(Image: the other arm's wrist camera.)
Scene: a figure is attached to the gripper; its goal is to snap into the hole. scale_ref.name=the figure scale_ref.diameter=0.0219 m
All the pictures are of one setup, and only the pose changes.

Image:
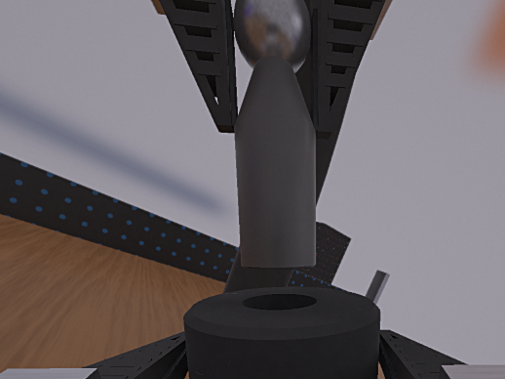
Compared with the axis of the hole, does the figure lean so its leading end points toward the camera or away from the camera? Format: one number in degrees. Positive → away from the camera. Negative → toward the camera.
0.0
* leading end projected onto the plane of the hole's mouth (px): [280, 300]

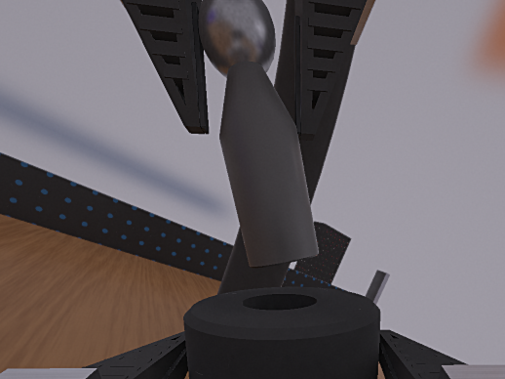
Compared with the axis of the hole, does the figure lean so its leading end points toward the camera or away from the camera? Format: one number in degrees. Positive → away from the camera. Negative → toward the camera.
+0.6
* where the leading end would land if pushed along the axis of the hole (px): [285, 298]

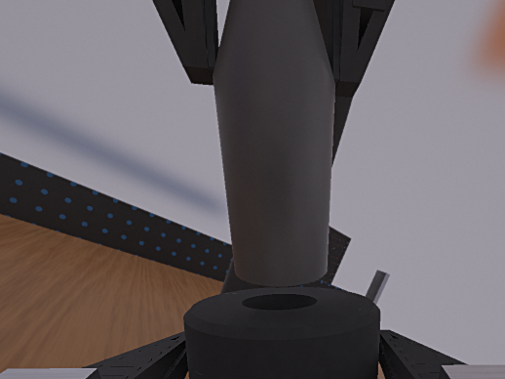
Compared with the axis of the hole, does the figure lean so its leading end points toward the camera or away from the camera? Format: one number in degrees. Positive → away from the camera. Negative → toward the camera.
+15.2
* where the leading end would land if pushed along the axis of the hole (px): [283, 314]

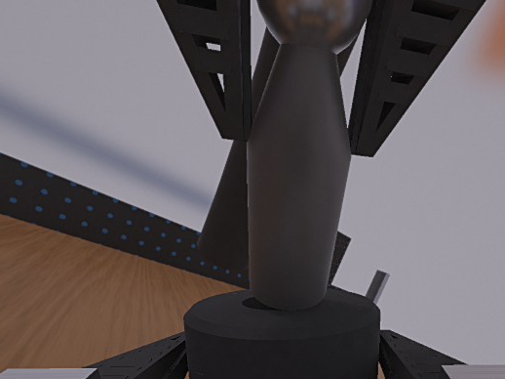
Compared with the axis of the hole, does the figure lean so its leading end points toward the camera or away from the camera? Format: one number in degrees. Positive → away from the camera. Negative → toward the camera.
+26.8
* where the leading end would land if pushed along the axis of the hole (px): [288, 303]

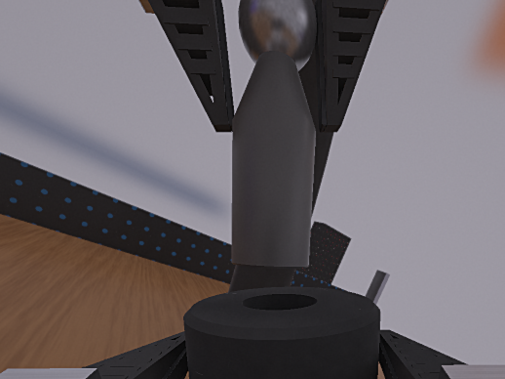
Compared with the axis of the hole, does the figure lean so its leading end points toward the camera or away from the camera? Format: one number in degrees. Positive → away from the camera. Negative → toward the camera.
-0.9
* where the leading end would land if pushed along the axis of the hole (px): [272, 302]

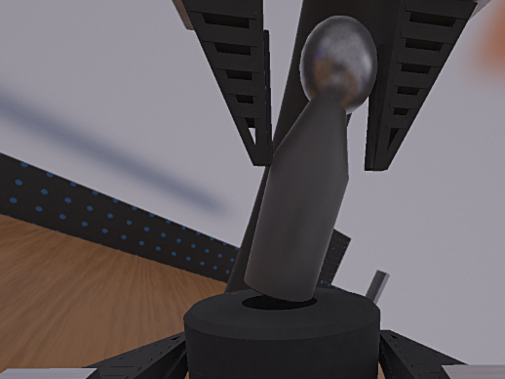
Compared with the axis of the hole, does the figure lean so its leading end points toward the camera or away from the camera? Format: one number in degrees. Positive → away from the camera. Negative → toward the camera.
+8.1
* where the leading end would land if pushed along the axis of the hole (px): [279, 298]

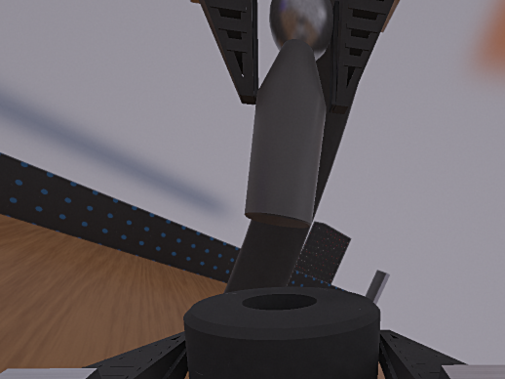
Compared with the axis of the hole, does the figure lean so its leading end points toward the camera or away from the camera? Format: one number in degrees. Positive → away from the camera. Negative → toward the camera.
-3.9
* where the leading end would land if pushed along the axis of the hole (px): [280, 294]

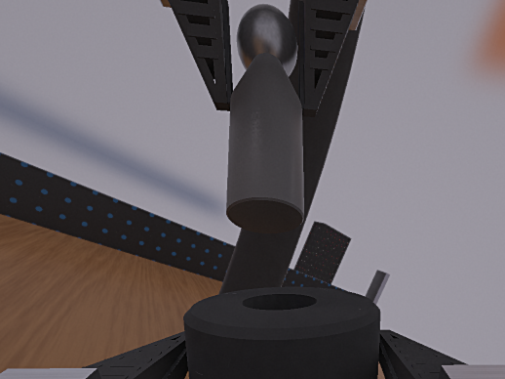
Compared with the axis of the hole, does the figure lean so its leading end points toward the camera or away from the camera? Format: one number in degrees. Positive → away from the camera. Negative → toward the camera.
-21.3
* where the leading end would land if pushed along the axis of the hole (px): [268, 301]
